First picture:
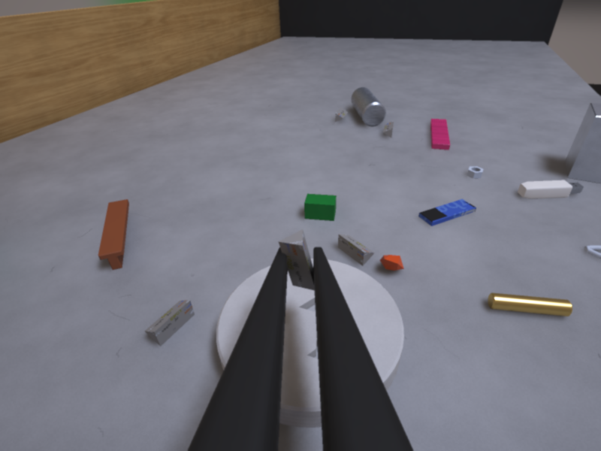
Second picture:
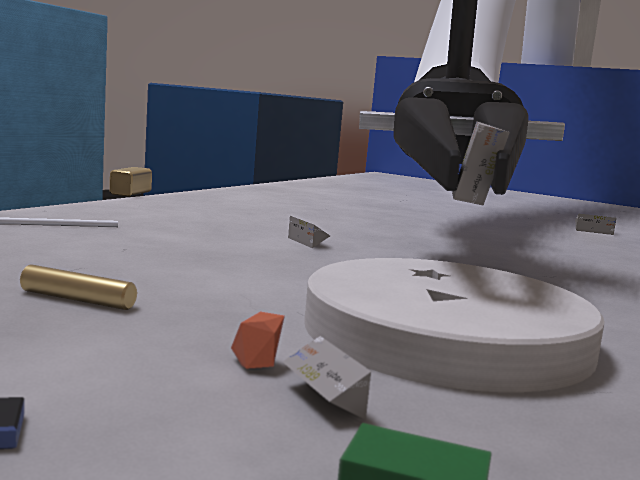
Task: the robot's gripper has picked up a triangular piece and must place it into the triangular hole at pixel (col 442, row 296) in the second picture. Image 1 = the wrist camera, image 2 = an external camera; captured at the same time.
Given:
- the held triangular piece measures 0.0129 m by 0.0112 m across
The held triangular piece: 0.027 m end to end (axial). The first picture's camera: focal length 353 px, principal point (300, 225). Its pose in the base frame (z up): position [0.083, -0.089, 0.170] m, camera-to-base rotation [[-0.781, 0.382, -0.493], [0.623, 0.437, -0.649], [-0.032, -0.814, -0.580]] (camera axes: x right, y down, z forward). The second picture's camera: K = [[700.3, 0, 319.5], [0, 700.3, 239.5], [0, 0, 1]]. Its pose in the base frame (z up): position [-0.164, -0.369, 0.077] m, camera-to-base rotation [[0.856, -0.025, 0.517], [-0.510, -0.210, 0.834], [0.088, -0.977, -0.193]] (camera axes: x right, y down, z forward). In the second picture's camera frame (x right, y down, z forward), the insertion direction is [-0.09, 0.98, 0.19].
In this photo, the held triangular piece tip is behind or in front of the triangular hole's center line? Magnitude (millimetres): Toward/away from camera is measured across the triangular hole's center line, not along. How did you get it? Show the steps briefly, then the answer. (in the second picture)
The second picture: leading end at (462, 199), triangular hole at (442, 296)
The first picture: leading end at (307, 282), triangular hole at (314, 305)
Let g be the gap along the axis, d the offset away from the second picture's camera, and s the offset to the right in the second picture
s ≈ 2.6 mm
In the second picture it looks 34.7 mm out along the axis: 0.97 g + 0.25 d = 34.7
In the first picture it looks 10.5 mm out along the axis: 0.67 g - 0.74 d + 0.04 s = 10.5
Solving: g = 31.9 mm, d = 14.9 mm
=> Behind, 14.9 mm
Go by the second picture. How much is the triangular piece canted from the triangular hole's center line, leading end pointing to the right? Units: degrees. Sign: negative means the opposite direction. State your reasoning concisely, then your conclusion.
Leading end at (462, 199)
20 mm back along its center line: (481, 144)
If it were straight, that would be at (470, 142)
The difference has a component of 11.8 px to the right
At about 2.95 px/mm, that's 11.8 / 2.95 = 4.0 mm
Its tail end leans asin(4.0 / 20) = 12° that way, so its leading end points to the left
=> -12
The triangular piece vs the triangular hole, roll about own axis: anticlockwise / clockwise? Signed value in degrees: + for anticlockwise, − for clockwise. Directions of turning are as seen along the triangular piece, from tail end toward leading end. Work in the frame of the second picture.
-7
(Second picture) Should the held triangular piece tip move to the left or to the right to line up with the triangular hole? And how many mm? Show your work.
Leading end at (462, 199), triangular hole at (442, 296)
Gap along the axis ≈ 32.1 mm
Pushed straight in, it lands at (451, 287)
Its miss has a component of 7.6 px to the right
Scale that way ≈ 2.9 px/mm
Offset = 7.6 / 2.9 = 2.6 mm
=> Left, 2.6 mm
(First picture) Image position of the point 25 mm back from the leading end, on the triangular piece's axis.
(295, 241)
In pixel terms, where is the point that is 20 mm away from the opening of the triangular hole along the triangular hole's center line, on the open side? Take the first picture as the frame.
(314, 279)
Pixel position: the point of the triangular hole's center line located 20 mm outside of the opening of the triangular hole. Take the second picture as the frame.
(450, 239)
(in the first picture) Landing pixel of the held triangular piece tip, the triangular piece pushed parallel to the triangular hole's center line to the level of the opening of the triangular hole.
(308, 325)
